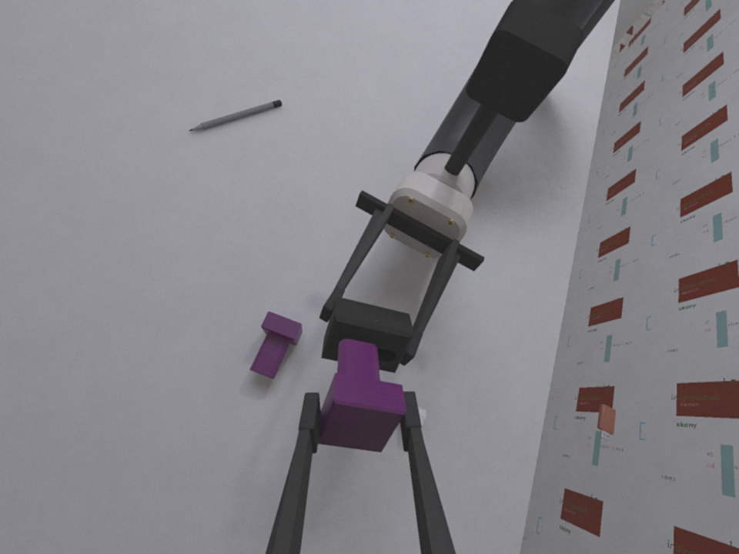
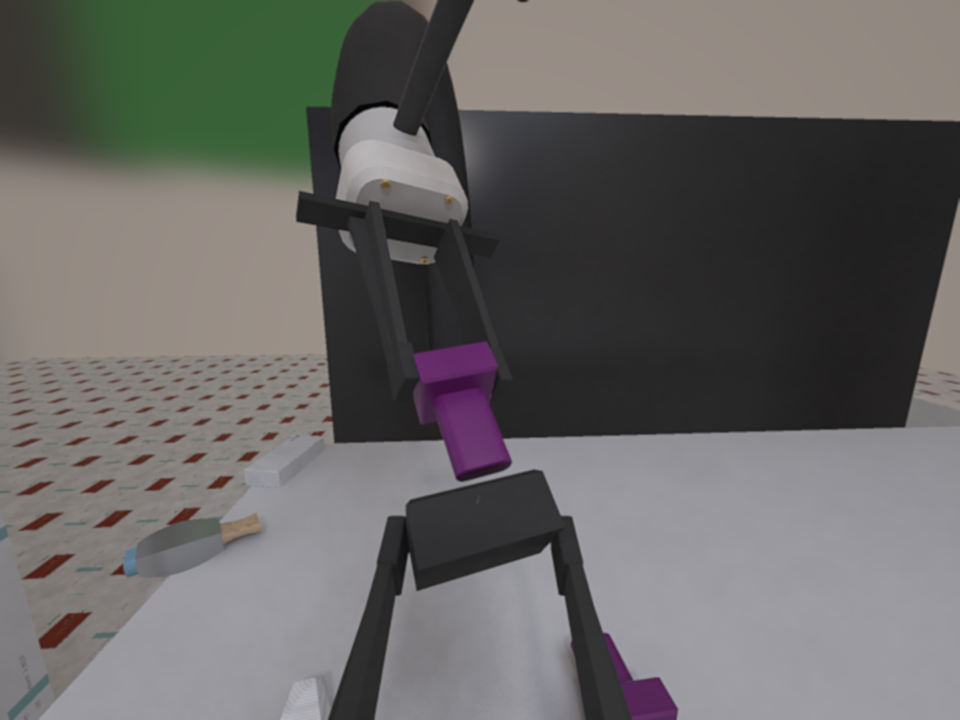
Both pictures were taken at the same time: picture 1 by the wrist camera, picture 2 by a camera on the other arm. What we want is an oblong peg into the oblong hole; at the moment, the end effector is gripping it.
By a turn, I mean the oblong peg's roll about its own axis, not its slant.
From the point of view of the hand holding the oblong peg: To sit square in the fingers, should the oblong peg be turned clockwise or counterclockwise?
Counterclockwise
